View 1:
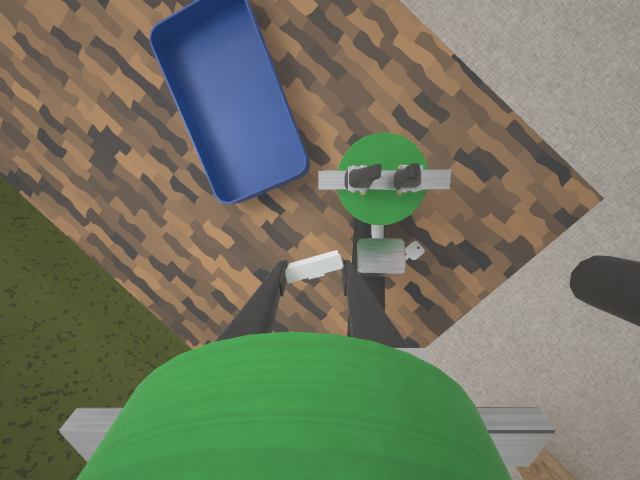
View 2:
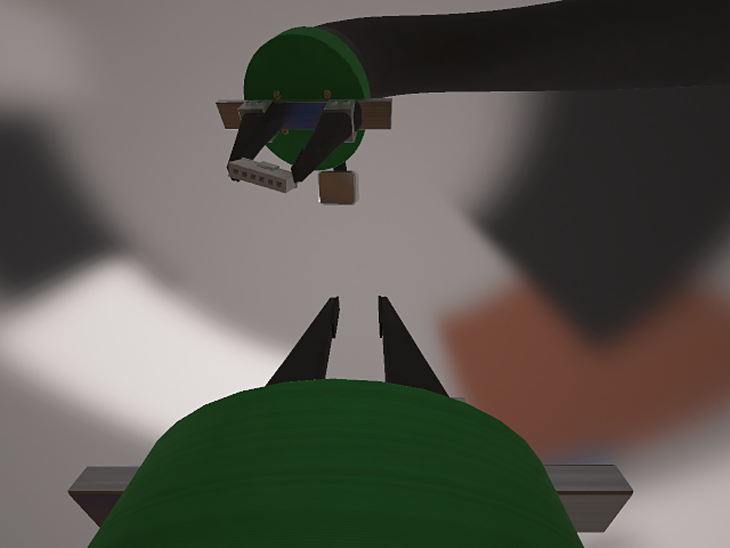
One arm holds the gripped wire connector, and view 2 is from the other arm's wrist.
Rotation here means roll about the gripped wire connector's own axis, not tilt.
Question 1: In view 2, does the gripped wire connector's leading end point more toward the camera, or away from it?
Toward

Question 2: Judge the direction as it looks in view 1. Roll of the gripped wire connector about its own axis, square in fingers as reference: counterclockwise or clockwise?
Counterclockwise

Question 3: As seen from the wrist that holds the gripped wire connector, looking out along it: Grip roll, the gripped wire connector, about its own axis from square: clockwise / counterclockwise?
Counterclockwise

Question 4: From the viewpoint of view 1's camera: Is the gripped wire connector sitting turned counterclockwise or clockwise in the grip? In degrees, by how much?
Counterclockwise, 15 deg

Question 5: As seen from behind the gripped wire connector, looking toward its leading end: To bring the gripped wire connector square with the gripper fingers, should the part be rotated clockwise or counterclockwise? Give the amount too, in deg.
Clockwise, 15 deg
